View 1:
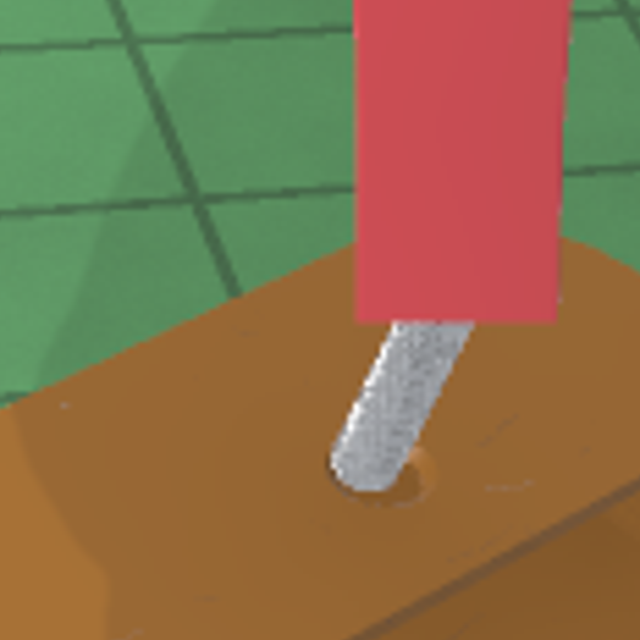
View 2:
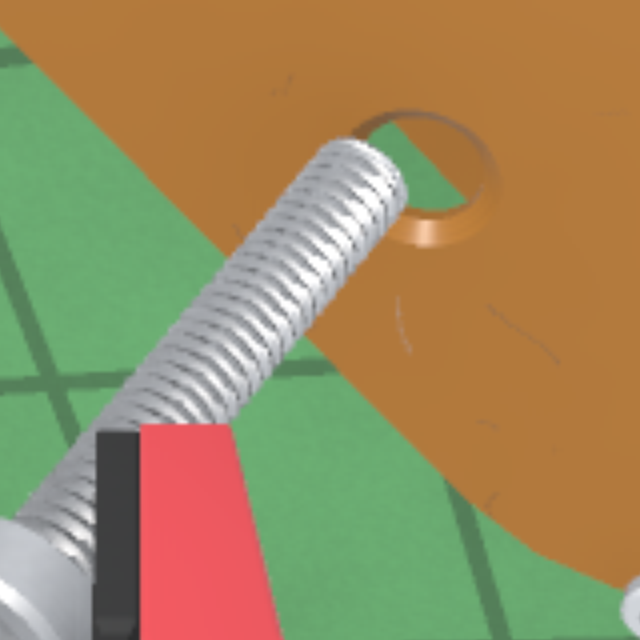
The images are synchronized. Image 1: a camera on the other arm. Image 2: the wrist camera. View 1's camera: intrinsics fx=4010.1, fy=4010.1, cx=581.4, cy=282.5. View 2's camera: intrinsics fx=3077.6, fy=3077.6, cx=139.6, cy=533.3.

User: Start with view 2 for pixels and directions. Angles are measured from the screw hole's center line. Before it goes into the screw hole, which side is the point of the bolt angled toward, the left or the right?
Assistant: It's angled toward the right.
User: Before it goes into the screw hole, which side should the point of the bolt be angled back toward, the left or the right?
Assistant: It should be angled back toward the left.
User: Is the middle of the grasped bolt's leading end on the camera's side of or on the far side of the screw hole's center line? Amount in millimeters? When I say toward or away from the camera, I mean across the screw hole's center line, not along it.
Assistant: camera's side, 1 mm
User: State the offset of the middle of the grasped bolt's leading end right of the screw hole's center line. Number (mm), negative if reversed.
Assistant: -3
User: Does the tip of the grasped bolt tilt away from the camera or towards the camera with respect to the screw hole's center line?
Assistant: towards
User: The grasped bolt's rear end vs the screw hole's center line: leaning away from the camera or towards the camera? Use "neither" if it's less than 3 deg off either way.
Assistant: away
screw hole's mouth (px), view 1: [382, 470]
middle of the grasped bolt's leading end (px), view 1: [365, 463]
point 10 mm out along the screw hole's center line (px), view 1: [396, 380]
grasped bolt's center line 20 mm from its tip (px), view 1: [425, 339]
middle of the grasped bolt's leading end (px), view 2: [365, 175]
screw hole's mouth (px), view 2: [419, 179]
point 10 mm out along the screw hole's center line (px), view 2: [383, 285]
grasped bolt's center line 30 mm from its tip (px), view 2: [73, 530]
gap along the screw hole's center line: 3 mm
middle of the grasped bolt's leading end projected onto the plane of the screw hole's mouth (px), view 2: [375, 147]
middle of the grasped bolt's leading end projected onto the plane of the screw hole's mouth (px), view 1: [361, 488]
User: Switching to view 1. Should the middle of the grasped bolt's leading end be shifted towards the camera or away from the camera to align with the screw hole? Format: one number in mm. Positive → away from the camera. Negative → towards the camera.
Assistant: 3
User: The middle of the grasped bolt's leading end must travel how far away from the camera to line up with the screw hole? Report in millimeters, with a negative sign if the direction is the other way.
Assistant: 3
